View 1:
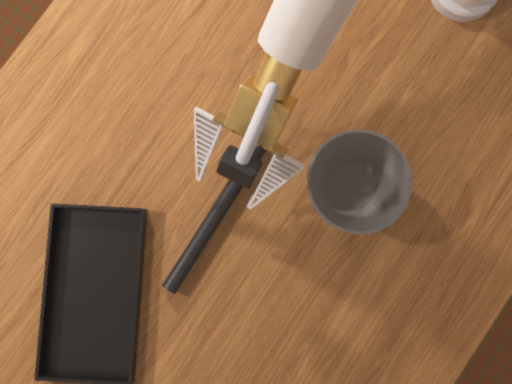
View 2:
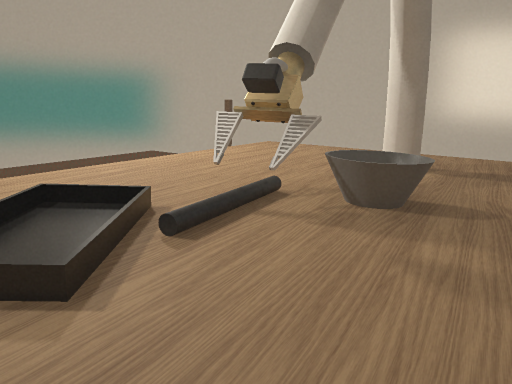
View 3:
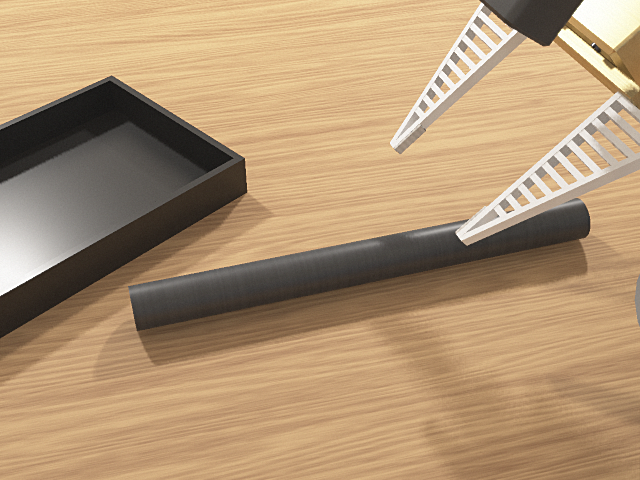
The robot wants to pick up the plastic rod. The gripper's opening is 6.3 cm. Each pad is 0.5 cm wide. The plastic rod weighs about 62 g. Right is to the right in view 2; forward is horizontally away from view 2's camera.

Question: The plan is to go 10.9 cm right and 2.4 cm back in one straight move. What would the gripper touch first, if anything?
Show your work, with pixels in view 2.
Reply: Path of the gripper's tip: (243, 166) to (344, 172)
Height above the table: 4.3 cm to 4.3 cm
After 6.4 cm, a finger hits the bowl at (346, 159).
Answer: The bowl
